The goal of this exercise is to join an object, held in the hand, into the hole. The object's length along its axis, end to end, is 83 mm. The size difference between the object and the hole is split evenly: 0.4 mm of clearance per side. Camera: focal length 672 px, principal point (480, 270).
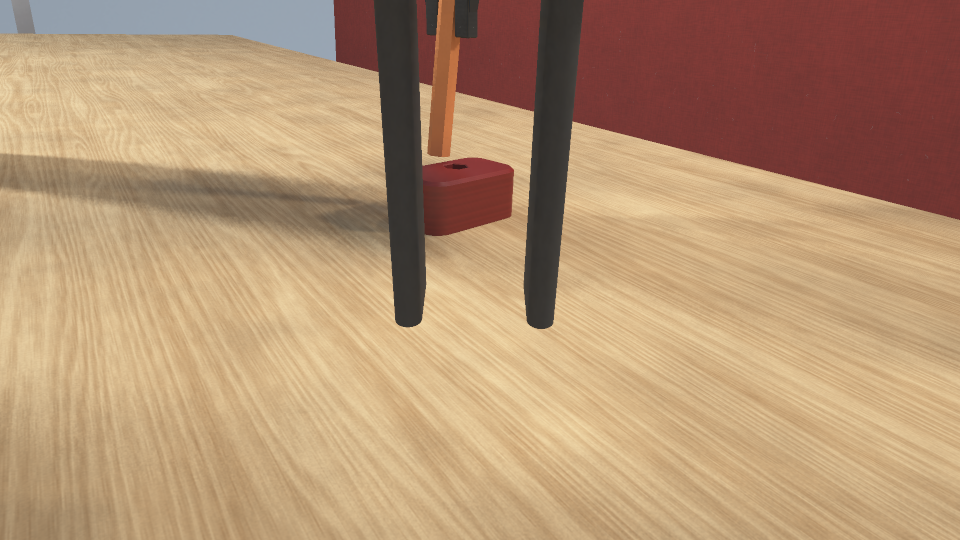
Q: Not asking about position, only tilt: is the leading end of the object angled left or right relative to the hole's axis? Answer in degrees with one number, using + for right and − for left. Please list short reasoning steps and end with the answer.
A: Leading end at (438, 155)
50 mm back along its center line: (447, 51)
If it were straight, that would be at (439, 50)
The difference has a component of 7.2 px right
At about 2.1 px/mm, that's 7.2 / 2.1 = 3.4 mm
Its top leans asin(3.4 / 50) = 4° that way, so its leading end points left
=> -4
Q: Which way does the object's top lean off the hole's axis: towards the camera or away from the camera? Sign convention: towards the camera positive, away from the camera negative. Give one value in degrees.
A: -3
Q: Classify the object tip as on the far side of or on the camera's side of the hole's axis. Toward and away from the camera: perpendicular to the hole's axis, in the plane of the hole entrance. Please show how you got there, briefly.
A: Leading end at (438, 155), hole at (455, 166)
Gap along the axis ≈ 2.9 mm
Pushed straight in, it lands at (438, 160)
Its miss has a component of 4.8 px away from the camera
Scale that way ≈ 0.46 px/mm
Offset = 4.8 / 0.46 = 10.4 mm
=> Far side
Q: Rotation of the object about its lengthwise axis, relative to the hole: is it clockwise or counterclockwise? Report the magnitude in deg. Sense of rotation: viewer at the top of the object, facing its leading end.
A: Counterclockwise, 3°
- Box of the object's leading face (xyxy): [427, 153, 449, 157]
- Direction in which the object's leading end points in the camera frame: [-0.10, 0.94, 0.31]
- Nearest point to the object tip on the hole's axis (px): (456, 160)
